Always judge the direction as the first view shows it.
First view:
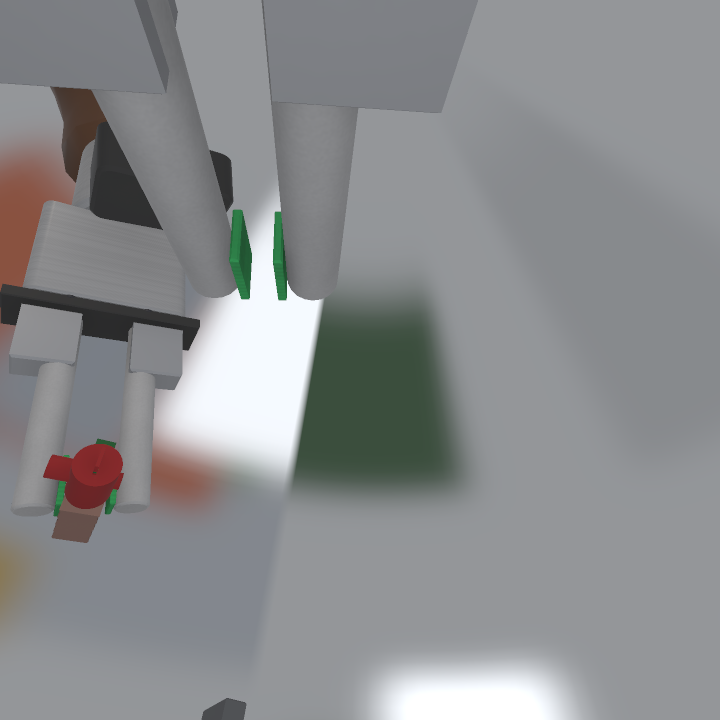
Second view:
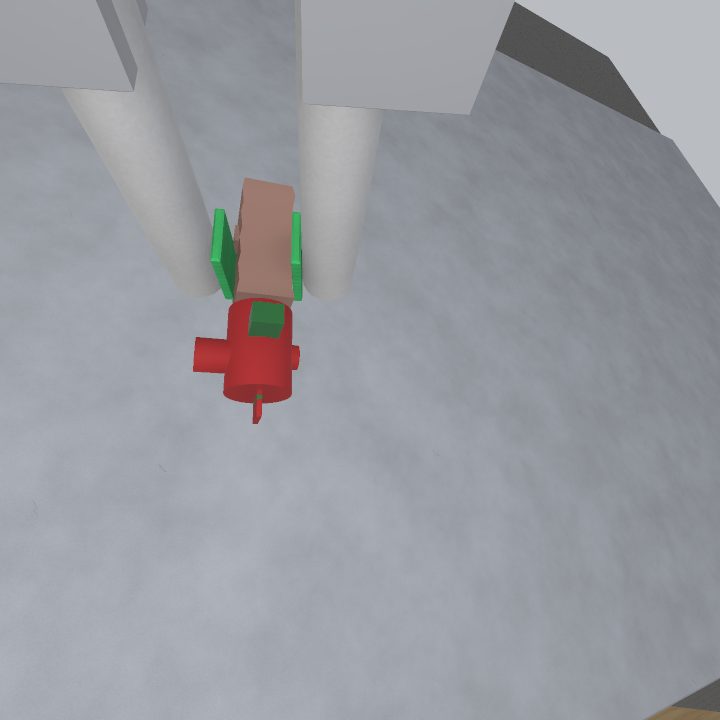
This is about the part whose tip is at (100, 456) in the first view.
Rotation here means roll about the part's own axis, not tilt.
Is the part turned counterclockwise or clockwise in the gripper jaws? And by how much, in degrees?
clockwise, 12°
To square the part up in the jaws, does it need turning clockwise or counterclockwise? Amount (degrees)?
counterclockwise, 12°
